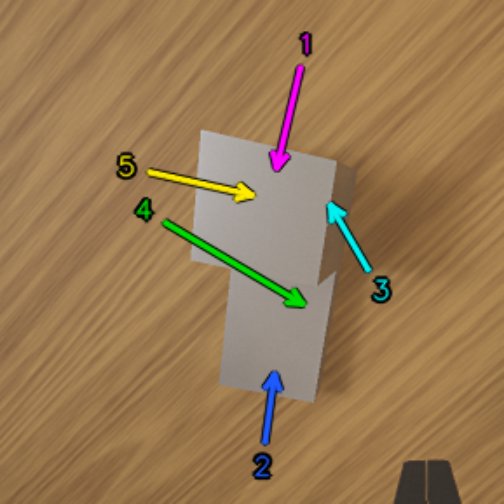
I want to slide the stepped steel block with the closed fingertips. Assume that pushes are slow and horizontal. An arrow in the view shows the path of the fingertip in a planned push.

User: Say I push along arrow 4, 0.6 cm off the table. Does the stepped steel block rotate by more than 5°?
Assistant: Yes.
